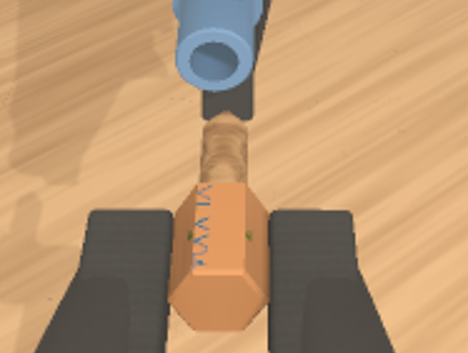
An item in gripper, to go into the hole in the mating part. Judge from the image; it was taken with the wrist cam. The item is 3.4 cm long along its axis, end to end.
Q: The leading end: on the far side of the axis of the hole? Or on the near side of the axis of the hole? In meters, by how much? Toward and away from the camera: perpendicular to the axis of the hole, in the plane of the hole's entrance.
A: 0.001 m to the far side
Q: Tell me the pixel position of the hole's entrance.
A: x=214, y=61
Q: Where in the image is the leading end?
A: x=226, y=115
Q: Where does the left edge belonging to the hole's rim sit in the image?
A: x=189, y=60
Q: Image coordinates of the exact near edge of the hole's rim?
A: x=215, y=41
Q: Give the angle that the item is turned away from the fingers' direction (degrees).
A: 0
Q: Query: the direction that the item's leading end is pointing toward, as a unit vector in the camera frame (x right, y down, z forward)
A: [-0.03, -0.51, 0.86]
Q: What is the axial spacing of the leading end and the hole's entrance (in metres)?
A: 0.011
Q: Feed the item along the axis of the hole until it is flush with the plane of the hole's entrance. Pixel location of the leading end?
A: x=228, y=69
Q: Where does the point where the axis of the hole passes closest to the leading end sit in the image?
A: x=211, y=106
